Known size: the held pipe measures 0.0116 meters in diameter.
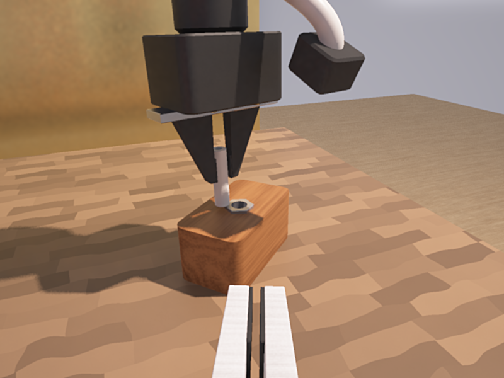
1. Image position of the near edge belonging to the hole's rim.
[239, 208]
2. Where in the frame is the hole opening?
[239, 204]
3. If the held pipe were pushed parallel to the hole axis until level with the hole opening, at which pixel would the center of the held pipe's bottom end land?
[222, 204]
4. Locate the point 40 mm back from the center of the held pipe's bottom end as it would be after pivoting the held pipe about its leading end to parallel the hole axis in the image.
[219, 155]
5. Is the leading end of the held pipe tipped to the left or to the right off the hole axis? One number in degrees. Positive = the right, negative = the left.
1
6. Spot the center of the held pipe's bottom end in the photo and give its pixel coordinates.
[222, 203]
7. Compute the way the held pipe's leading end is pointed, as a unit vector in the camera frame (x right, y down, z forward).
[0.03, 0.91, 0.42]
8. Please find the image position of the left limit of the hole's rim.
[231, 205]
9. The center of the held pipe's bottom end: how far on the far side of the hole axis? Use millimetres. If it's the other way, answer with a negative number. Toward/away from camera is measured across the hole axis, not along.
2
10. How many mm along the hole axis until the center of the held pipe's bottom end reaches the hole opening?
1 mm
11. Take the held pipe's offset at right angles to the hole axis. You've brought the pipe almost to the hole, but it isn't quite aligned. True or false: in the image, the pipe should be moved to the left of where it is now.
False
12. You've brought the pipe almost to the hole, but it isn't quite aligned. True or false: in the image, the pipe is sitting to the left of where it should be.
True
